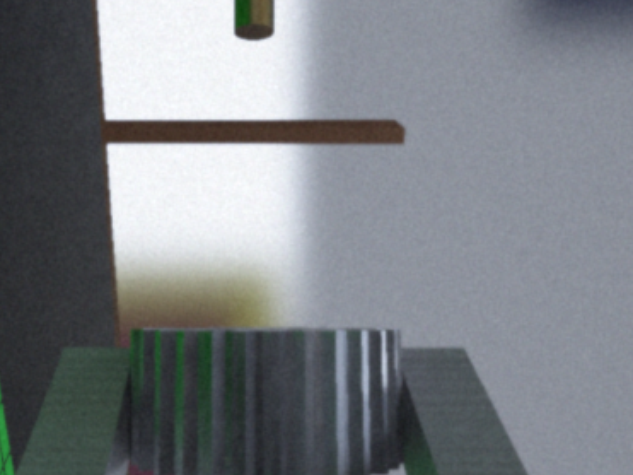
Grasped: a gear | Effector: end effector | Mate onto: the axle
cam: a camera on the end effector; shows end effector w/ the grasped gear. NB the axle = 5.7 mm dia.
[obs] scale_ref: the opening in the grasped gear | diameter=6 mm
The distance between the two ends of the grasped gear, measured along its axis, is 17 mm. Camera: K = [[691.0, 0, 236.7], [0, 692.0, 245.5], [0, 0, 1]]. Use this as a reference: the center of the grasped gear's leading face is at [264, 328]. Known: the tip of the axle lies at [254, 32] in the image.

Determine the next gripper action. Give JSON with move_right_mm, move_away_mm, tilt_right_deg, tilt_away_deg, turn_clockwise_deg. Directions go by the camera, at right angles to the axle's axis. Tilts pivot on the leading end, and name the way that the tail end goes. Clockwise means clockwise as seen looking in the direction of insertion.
{"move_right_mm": -1.3, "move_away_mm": -2.2, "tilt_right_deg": 0, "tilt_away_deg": 0, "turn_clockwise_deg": 0}
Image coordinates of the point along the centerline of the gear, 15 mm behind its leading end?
[265, 443]
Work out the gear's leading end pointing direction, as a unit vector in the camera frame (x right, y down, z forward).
[0.00, -0.99, 0.11]
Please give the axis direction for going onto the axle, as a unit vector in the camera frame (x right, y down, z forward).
[0.00, -0.99, 0.11]
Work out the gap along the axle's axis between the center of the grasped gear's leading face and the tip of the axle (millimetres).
40.5 mm
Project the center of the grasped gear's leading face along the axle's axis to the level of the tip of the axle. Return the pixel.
[263, 39]
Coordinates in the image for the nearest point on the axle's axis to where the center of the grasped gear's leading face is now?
[254, 329]
